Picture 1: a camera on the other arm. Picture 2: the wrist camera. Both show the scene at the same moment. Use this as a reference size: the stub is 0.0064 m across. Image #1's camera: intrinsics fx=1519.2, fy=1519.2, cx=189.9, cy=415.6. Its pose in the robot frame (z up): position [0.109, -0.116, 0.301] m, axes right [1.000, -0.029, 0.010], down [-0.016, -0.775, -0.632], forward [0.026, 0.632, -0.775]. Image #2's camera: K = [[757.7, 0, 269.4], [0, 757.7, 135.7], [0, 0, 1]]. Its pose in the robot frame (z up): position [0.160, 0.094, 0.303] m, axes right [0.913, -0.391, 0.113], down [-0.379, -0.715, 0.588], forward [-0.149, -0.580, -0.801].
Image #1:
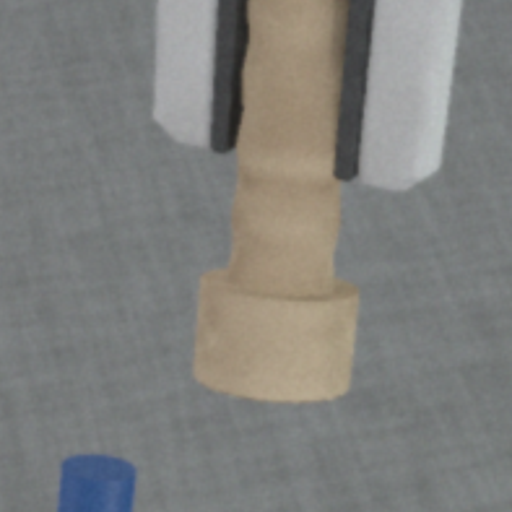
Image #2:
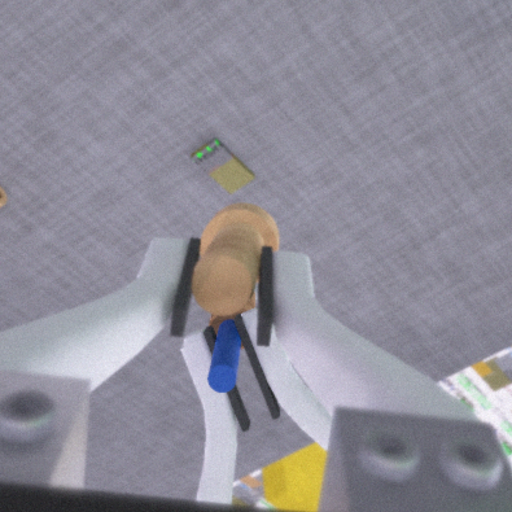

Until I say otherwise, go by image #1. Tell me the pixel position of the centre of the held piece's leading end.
[270, 381]
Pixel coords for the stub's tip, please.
[99, 467]
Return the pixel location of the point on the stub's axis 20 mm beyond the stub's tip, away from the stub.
[123, 236]
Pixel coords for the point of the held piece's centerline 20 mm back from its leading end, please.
[288, 186]
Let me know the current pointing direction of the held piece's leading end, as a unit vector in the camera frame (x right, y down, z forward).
[-0.07, 0.96, 0.29]
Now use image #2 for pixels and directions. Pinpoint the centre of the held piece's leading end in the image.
[242, 238]
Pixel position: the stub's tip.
[222, 378]
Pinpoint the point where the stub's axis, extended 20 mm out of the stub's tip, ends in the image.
[215, 417]
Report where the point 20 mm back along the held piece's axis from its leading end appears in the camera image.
[233, 258]
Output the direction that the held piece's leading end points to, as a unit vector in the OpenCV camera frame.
[0.05, -0.06, 1.00]
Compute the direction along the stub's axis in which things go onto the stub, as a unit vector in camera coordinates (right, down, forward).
[0.00, -0.06, 1.00]
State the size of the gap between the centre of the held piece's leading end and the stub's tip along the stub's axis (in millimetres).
1.1
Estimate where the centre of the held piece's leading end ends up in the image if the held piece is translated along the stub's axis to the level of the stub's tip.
[243, 237]
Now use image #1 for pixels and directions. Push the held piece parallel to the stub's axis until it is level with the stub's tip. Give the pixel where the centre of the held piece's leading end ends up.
[269, 391]
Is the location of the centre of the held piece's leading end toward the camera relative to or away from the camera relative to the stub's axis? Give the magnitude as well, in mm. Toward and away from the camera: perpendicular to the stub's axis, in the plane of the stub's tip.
28.4 mm away
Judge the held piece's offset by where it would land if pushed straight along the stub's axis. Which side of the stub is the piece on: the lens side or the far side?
the far side
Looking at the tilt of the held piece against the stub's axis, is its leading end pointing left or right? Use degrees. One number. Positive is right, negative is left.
2
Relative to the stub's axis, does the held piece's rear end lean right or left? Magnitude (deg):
2° left
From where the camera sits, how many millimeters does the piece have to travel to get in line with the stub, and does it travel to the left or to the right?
14.8 mm, to the left
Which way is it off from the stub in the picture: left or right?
Right
